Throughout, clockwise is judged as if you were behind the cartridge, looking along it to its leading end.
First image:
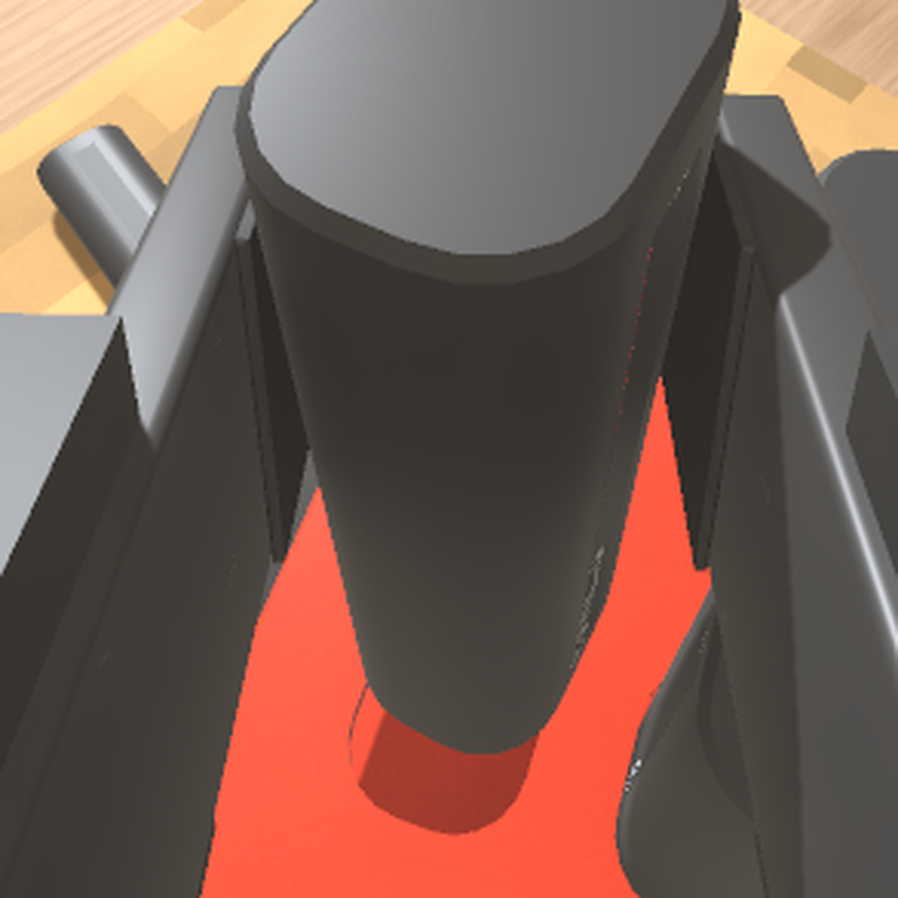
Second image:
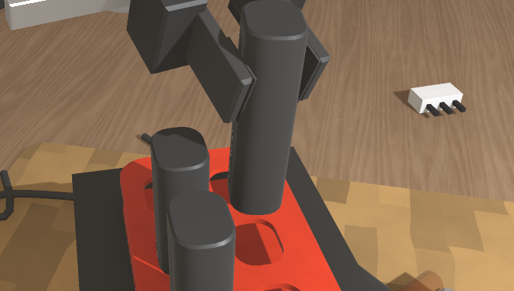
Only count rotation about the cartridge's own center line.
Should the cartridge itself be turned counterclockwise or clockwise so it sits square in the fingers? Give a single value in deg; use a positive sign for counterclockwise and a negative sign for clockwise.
+26.2
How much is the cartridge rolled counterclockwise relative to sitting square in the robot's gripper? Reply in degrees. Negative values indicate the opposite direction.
-26.2
